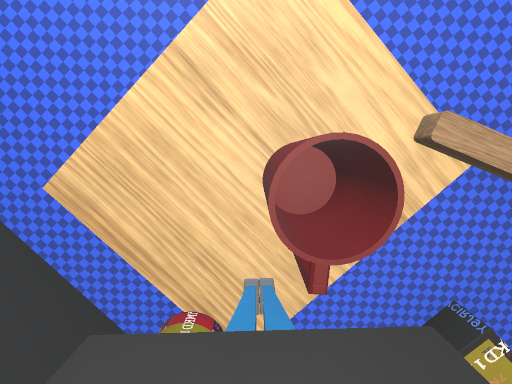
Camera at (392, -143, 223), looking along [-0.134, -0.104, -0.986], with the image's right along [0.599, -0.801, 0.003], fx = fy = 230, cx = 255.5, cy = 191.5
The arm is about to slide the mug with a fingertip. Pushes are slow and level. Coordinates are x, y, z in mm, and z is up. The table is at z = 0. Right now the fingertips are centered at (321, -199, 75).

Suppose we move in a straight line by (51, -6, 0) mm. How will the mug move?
It slides, and turns counterclockwise by about 15° (seen from above).
